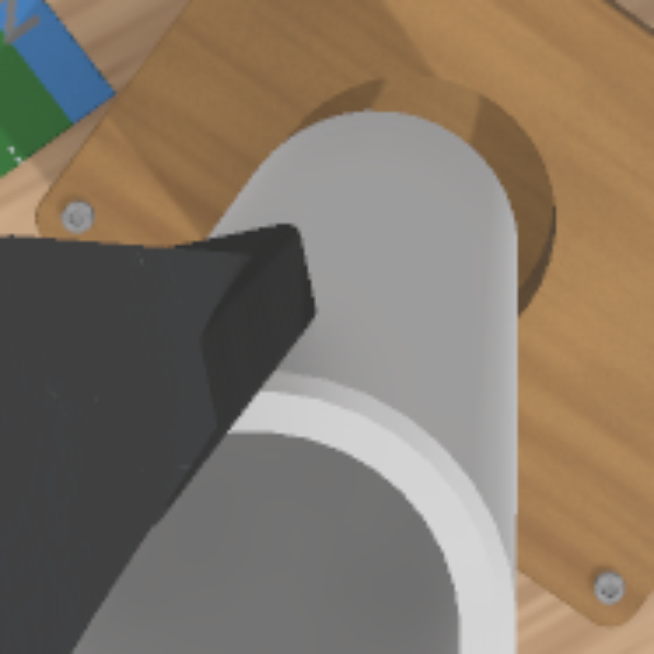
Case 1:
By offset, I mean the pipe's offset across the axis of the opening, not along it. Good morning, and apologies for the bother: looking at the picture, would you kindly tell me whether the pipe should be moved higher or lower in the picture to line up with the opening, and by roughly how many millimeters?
Higher, by 1.9 mm

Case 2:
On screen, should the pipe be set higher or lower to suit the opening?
higher

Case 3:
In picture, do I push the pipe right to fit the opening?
Yes

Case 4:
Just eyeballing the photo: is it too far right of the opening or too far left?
It's too far left.

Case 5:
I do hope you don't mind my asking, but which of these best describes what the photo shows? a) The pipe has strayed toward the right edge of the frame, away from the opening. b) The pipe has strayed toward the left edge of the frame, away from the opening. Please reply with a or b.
b
